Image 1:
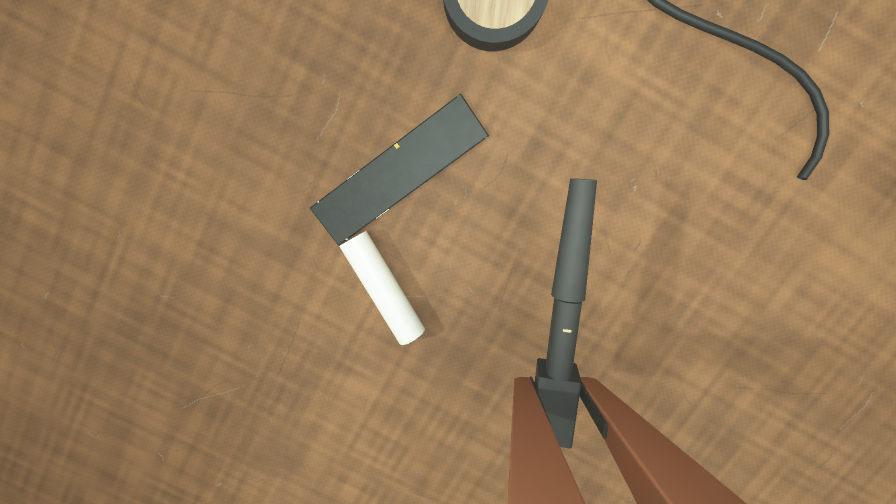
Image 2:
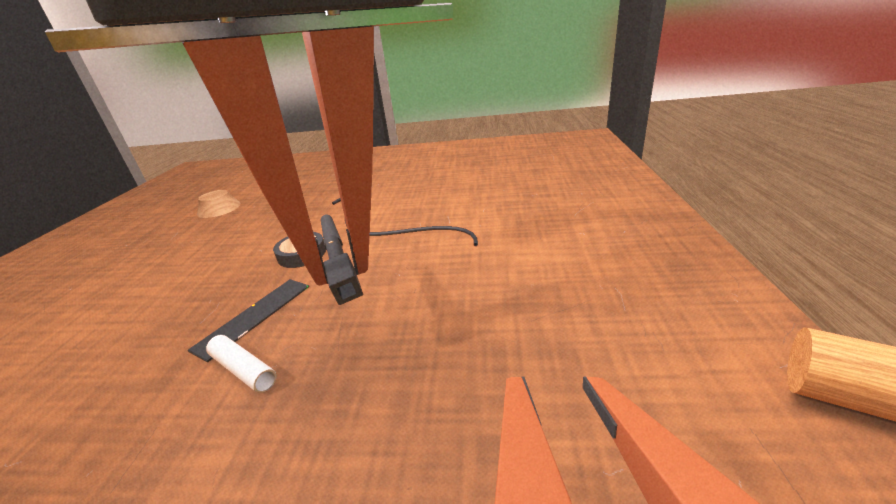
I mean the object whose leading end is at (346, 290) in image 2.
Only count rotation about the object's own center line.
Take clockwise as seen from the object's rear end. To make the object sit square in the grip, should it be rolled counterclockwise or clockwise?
counterclockwise
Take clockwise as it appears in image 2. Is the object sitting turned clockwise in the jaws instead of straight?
no
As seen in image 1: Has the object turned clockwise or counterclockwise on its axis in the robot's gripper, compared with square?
clockwise
